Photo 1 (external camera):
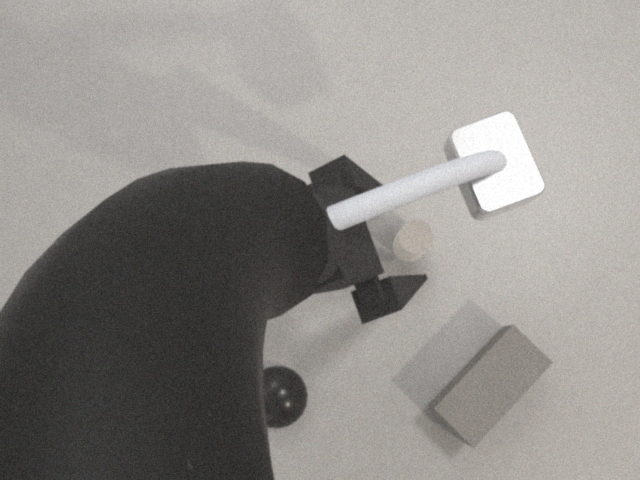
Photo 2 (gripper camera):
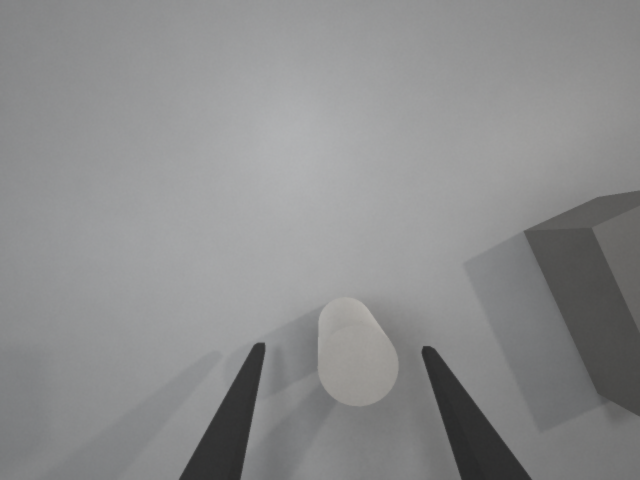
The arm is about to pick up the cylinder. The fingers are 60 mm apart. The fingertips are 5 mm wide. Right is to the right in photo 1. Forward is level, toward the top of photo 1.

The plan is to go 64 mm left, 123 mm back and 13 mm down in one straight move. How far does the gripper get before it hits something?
All the way
